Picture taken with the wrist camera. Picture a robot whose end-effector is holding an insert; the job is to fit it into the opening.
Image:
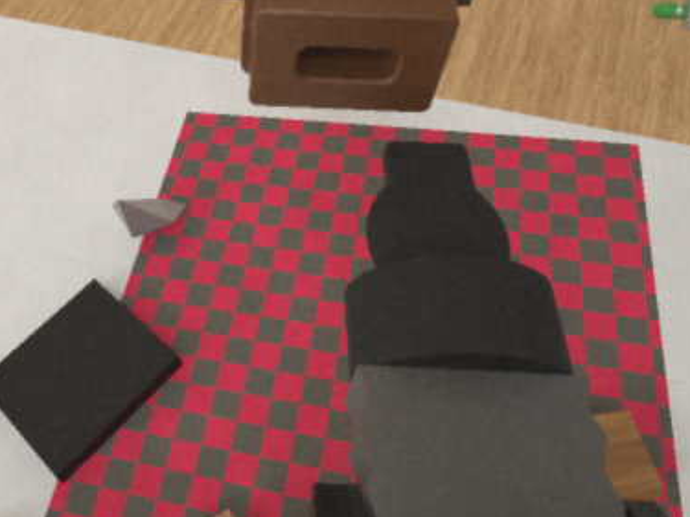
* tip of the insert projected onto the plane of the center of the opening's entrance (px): (421,137)
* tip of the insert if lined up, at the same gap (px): (348,80)
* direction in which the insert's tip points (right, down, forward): [0.06, -0.78, 0.62]
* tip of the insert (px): (423,151)
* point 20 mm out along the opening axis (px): (356,172)
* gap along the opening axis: 3 mm
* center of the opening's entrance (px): (347,66)

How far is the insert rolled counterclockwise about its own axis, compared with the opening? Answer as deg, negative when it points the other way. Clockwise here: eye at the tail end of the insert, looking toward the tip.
+0.7
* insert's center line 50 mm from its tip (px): (472,466)
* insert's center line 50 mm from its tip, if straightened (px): (472,466)

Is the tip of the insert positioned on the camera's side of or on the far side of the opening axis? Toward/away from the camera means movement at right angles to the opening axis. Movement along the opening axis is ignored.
far side

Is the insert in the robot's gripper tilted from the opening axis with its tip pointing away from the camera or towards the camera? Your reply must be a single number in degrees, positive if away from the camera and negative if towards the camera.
0.0
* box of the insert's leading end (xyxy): [383, 141, 464, 161]
